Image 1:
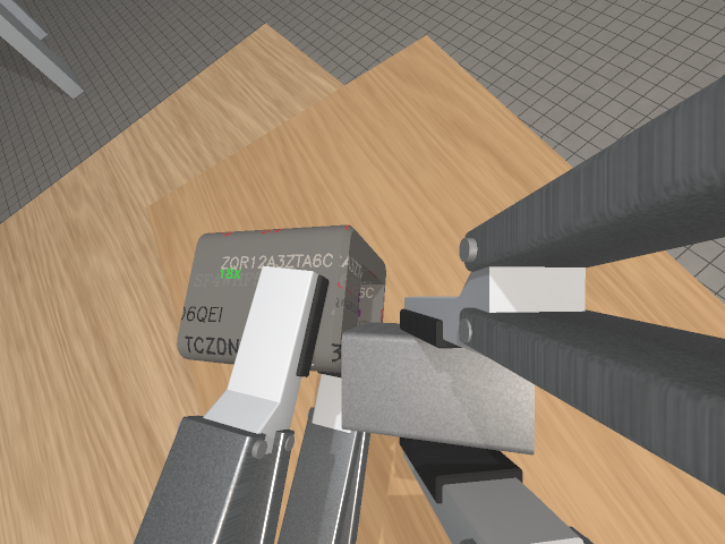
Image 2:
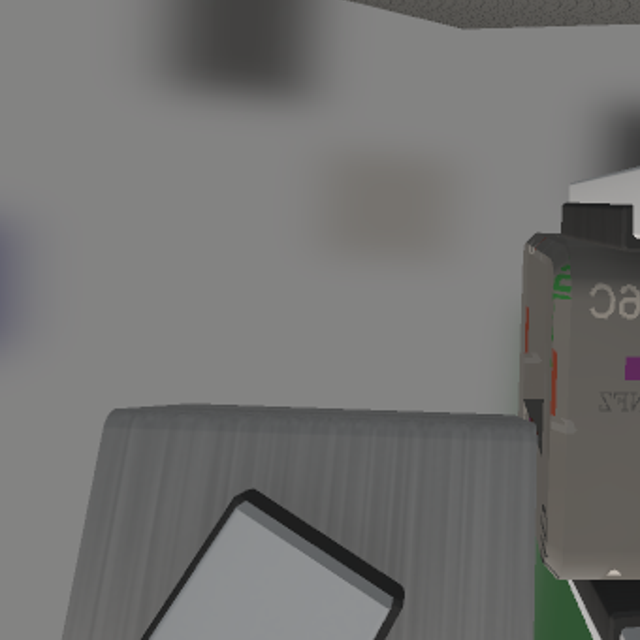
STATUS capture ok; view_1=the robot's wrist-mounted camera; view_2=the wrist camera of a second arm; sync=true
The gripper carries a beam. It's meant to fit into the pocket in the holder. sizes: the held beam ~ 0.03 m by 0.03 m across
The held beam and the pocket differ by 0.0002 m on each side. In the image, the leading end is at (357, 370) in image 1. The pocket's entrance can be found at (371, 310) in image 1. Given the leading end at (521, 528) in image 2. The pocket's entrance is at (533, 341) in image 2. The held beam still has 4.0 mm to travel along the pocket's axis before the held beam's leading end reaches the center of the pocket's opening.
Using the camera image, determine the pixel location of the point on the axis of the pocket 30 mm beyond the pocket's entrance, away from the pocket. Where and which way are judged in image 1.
(446, 312)

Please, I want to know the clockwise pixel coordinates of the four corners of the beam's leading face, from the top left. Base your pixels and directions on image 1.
(341, 332), (371, 321), (370, 401), (341, 431)

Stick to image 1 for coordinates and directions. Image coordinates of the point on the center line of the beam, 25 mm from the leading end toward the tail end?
(432, 376)

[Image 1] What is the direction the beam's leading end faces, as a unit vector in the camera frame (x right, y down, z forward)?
[-0.95, -0.01, 0.31]

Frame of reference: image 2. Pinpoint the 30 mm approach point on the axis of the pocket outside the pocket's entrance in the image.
(368, 337)

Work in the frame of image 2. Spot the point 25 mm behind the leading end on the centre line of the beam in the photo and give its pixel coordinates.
(346, 523)

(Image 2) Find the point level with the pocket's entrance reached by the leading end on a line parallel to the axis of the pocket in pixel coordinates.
(548, 528)

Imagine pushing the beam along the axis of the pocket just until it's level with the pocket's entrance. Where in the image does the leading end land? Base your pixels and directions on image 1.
(346, 369)

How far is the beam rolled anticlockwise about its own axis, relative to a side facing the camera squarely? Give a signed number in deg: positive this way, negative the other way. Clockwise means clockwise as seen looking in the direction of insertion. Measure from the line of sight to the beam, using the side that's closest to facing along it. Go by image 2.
-11

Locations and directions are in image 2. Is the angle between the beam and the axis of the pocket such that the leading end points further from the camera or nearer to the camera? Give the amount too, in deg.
1° further

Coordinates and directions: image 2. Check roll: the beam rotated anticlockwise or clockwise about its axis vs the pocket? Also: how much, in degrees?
16° anticlockwise

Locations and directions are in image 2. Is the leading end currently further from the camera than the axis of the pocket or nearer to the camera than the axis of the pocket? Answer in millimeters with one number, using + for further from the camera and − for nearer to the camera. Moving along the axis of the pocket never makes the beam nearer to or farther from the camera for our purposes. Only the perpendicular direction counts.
-16.4

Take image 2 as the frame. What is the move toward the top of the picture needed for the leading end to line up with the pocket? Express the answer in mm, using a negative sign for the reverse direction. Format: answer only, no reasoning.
28.6

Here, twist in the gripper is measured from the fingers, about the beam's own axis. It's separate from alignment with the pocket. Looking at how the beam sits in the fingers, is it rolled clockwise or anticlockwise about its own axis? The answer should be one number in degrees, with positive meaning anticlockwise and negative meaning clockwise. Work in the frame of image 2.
0

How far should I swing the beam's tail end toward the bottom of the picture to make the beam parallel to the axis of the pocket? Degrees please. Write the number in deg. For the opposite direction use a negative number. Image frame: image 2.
1

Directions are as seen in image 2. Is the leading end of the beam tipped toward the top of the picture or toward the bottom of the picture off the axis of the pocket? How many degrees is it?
1° down
